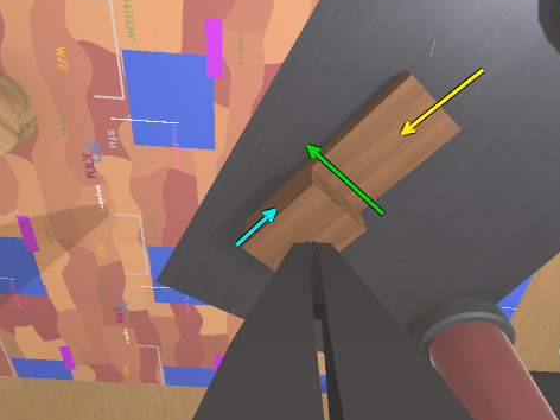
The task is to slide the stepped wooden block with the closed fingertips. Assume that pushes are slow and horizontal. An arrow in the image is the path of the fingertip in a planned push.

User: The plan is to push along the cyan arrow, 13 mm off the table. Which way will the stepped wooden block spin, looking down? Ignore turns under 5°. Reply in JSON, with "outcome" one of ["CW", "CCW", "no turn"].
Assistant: {"outcome": "CW"}
